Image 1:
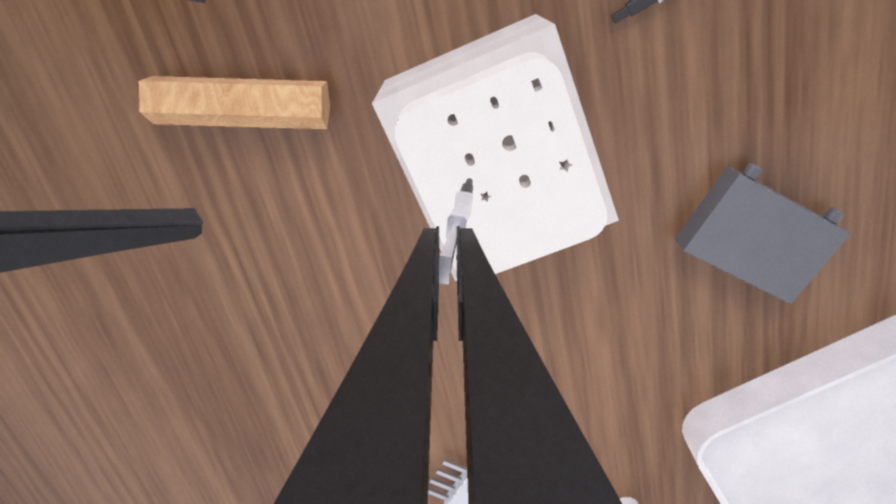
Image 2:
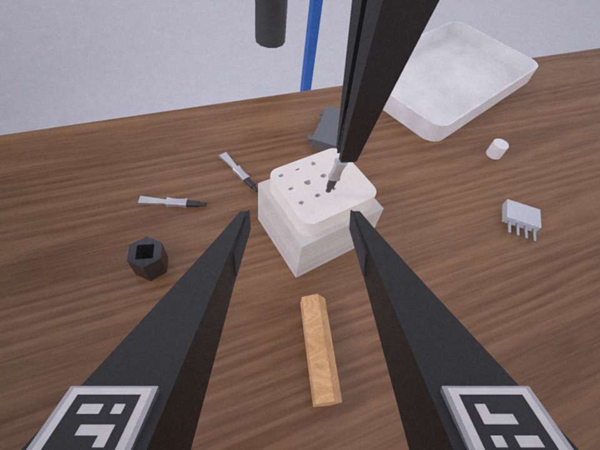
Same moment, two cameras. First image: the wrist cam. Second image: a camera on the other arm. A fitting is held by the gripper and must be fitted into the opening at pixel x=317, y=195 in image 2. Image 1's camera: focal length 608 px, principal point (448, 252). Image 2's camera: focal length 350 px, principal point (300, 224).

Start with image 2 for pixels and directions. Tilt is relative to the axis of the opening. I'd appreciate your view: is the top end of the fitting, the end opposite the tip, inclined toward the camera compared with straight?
Yes

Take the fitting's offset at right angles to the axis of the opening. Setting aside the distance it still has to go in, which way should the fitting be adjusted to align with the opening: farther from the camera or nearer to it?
Nearer

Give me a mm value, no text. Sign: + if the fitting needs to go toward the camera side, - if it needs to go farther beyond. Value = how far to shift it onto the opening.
2

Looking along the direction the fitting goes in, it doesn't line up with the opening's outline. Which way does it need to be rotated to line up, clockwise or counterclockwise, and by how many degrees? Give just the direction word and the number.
counterclockwise 29

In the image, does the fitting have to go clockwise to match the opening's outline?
No.

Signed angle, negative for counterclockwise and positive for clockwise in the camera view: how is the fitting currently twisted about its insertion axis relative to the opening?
29°

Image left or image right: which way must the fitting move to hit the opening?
Image left

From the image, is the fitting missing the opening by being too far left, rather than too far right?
No

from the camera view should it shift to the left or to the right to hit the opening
to the left

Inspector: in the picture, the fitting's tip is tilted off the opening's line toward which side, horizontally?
Left

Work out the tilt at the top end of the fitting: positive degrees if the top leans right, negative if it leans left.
+6°
